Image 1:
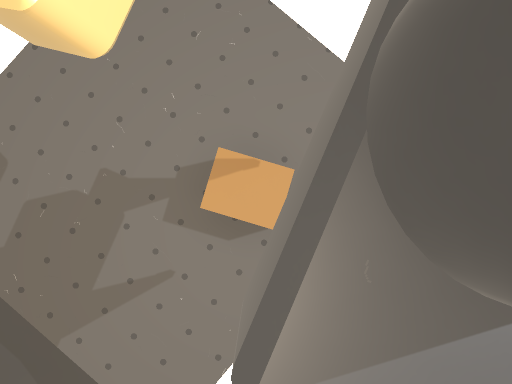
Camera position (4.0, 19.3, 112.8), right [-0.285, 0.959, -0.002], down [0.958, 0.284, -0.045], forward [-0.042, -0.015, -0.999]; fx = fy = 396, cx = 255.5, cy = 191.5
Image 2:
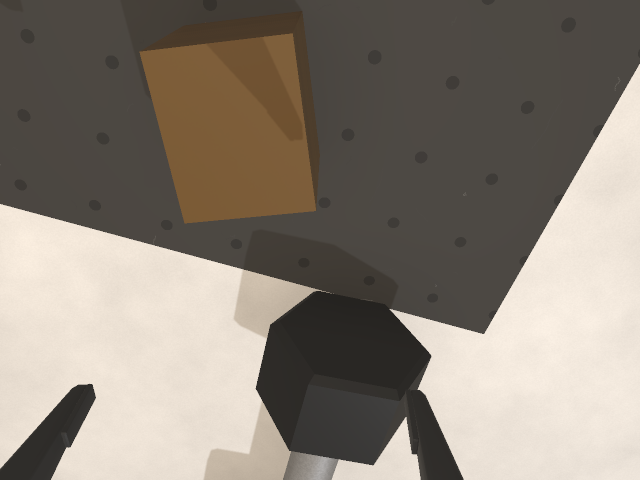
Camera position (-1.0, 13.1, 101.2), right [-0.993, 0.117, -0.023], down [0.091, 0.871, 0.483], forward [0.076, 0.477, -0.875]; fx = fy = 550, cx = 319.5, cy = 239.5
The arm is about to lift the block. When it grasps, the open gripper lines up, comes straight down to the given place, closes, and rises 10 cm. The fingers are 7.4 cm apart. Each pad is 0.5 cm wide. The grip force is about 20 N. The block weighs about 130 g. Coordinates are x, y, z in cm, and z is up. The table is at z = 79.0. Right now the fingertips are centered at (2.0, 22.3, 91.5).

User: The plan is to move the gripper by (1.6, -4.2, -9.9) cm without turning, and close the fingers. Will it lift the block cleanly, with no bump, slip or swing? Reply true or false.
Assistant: true

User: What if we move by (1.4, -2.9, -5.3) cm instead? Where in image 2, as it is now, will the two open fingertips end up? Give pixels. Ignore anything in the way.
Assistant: (87, 194) and (333, 196)

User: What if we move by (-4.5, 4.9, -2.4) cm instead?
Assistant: (309, 439) and (547, 443)

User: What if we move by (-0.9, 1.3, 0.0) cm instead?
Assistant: (145, 427) and (442, 432)

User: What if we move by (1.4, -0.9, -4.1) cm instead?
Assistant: (92, 274) and (340, 277)

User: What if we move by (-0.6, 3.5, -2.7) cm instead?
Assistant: (179, 411) and (417, 415)

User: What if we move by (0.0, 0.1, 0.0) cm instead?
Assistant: (96, 393) and (404, 399)
